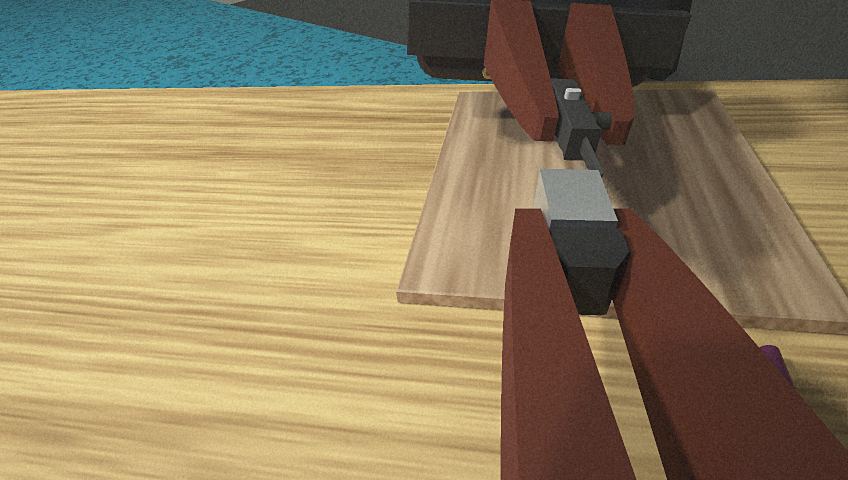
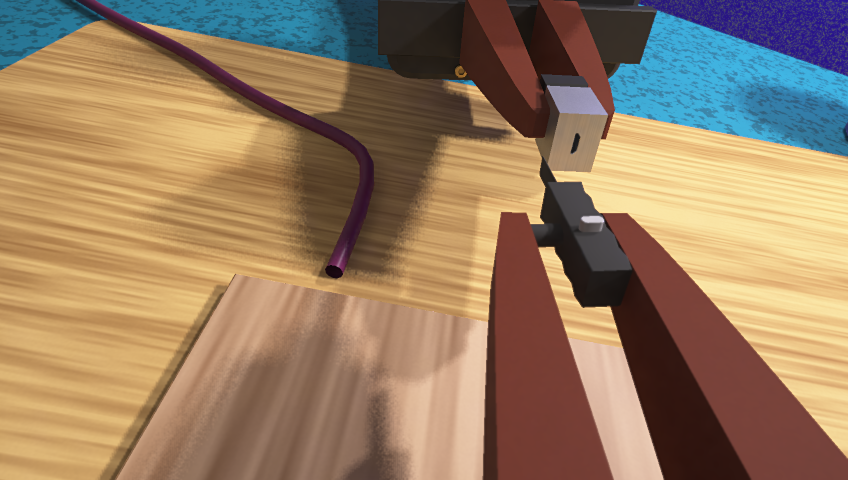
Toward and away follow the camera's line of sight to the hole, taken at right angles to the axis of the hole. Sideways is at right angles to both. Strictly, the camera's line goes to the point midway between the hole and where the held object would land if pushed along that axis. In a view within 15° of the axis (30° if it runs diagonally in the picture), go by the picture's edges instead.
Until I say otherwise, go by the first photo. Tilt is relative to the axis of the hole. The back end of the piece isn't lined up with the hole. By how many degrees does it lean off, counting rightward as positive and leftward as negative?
-2°

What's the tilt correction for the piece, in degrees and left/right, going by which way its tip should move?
2° left

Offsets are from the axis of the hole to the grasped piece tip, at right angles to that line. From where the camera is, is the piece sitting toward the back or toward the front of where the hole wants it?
back

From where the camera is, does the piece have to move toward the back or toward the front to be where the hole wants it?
front

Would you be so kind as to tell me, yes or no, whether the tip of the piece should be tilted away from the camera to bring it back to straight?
No

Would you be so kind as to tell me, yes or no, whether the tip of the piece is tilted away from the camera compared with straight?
Yes

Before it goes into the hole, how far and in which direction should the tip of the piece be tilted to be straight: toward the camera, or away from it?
3° toward the camera

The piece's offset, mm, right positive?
8 mm

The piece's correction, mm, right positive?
-8 mm
